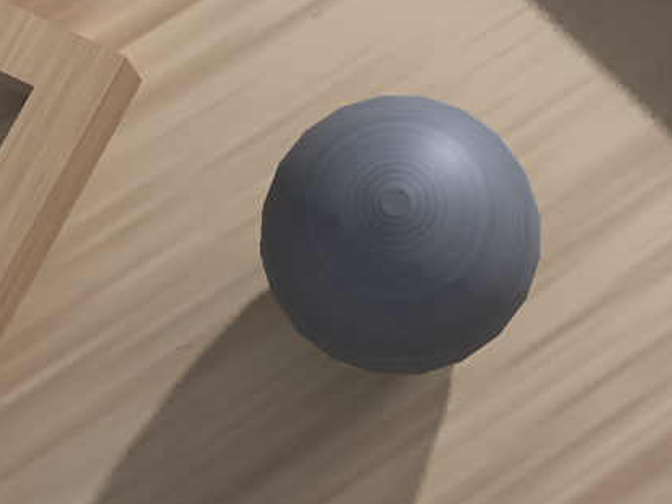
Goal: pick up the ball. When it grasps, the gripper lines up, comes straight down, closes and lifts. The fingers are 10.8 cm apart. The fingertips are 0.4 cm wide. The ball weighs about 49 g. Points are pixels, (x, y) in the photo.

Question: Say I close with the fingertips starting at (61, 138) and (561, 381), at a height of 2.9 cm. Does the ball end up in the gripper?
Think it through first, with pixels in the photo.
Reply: Way in: clear.
The fingers overlap it by 2.3 cm from their tips.
Width at the pads: 5.2 cm
Once gripped, the pads press on it about 10° from head-on.
Weight: about 49 g
Center of mass: (400, 235), 1.2 cm horizontally from the middle of where it's gripped
The pads can hold that.
Answer: Yes.
